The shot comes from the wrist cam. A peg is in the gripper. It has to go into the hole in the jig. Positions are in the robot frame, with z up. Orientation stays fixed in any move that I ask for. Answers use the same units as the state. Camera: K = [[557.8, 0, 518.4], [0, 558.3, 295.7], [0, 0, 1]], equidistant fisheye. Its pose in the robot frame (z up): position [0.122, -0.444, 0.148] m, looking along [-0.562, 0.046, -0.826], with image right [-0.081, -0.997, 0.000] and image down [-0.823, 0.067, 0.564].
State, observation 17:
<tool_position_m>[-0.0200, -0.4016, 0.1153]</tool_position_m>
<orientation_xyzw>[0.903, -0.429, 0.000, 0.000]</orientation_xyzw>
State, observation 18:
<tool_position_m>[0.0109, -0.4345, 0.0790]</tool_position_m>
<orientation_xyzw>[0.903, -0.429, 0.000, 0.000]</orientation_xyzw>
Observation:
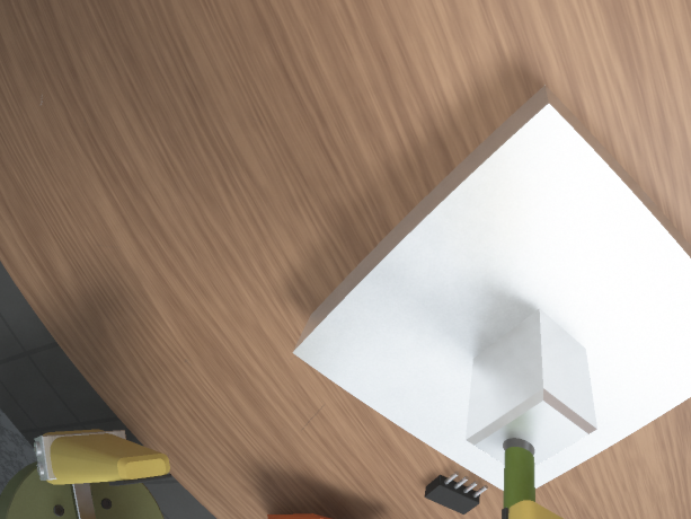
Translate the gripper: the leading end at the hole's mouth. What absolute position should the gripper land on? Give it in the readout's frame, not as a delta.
[0.0107, -0.4343, 0.0763]

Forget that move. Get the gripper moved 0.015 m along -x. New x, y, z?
[-0.0041, -0.4345, 0.0790]

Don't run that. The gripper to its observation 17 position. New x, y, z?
[-0.0200, -0.4016, 0.1153]
